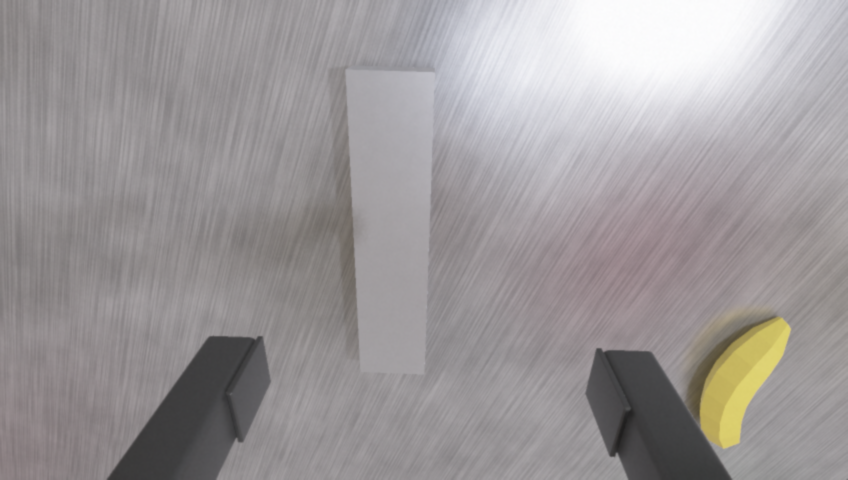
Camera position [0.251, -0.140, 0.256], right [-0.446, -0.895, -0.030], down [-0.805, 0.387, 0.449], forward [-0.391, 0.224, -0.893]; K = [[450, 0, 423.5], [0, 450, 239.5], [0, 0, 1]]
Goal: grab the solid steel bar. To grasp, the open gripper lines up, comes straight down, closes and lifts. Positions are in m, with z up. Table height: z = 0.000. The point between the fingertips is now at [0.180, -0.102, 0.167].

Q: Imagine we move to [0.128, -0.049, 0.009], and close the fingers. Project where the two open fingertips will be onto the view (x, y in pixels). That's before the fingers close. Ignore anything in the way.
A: [329, 275] and [458, 279]

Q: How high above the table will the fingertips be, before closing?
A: 0.009 m

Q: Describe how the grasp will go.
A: It swings in the fingers, since they grip too far from its center of mass.
